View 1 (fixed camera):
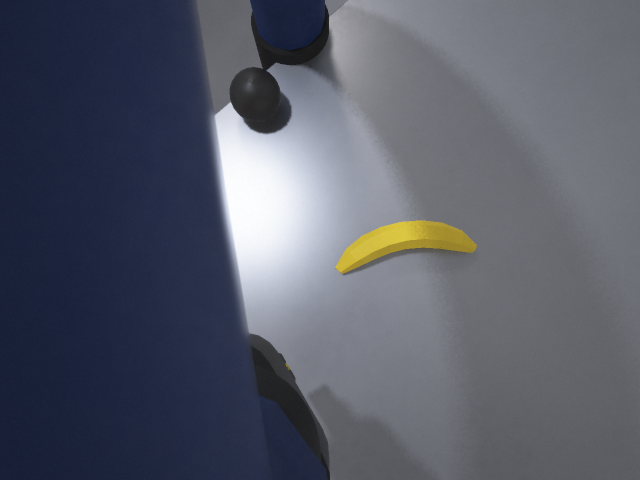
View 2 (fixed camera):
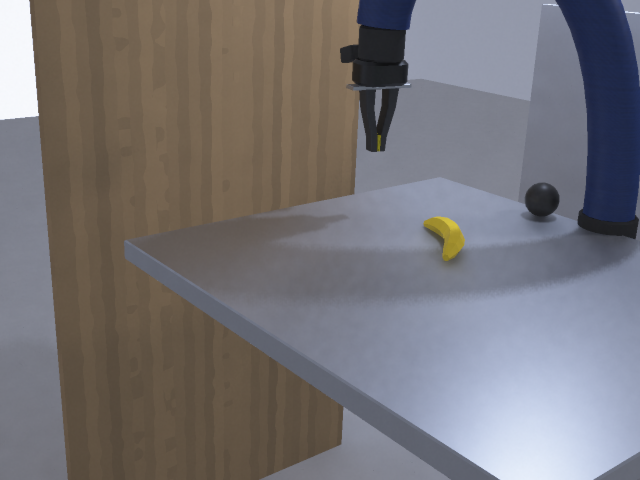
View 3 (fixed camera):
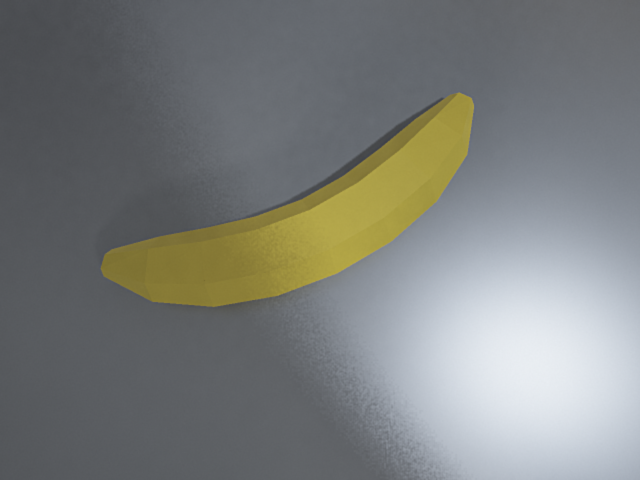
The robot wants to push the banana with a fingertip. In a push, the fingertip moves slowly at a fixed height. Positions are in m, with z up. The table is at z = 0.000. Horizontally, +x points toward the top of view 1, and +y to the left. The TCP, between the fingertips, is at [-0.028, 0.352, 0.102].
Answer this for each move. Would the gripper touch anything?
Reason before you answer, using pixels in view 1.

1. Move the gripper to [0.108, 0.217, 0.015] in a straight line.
Path of the gripper's tip: [277, 372] to [418, 220]
Height above the table: 0.102 m to 0.015 m
After 0.187 m, a finger hits the banana at [406, 232].
Answer: Yes
